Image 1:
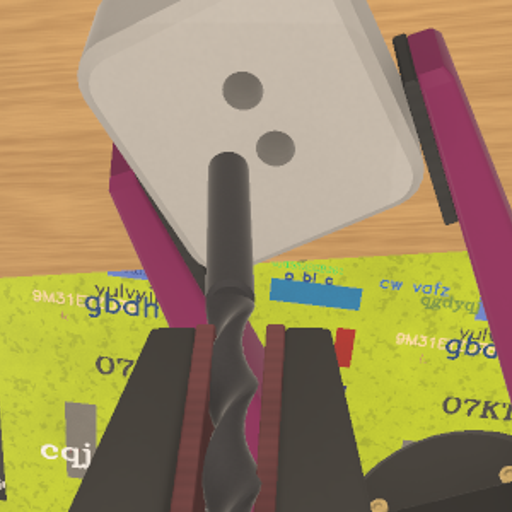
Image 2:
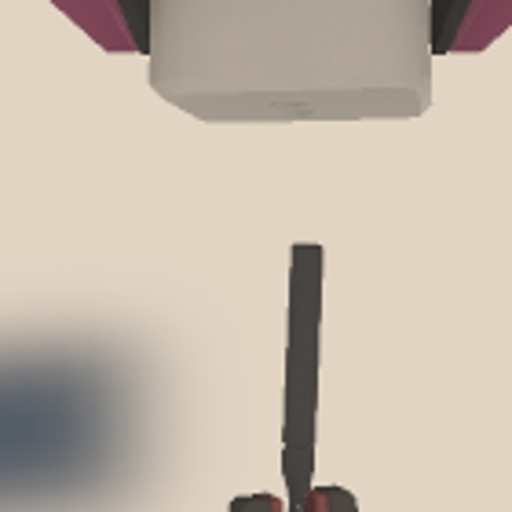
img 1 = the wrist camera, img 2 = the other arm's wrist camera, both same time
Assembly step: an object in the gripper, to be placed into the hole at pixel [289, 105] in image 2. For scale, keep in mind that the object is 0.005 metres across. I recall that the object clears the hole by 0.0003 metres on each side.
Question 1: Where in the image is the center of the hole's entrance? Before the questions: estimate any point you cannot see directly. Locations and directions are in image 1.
(275, 148)
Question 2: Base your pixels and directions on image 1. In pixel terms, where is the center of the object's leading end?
(228, 168)
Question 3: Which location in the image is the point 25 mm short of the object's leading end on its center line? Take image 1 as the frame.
(230, 280)
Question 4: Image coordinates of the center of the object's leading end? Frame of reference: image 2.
(307, 243)
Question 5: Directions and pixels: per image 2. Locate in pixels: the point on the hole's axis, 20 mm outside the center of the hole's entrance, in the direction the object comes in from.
(291, 244)
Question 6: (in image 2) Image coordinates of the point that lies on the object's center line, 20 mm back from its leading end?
(301, 381)
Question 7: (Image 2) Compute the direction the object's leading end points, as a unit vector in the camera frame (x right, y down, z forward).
[0.05, -0.98, 0.18]
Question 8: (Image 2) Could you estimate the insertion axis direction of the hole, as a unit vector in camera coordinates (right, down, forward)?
[-0.01, -0.98, 0.21]
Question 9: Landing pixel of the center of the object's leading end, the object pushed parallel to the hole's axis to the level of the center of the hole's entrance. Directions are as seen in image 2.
(305, 112)
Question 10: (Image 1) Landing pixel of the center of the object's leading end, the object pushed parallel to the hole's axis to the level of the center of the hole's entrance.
(234, 94)
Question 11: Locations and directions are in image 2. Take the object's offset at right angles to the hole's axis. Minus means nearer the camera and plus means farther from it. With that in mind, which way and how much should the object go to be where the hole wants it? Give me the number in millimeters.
-10 mm
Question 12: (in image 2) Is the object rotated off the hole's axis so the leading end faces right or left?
right
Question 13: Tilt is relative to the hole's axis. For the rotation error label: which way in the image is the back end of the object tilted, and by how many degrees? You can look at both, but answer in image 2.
Left, 3°
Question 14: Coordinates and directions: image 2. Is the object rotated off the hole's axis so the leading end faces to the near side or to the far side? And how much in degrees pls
2° to the near side
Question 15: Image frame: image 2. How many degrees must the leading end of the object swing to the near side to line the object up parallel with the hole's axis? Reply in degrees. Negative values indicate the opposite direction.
-2
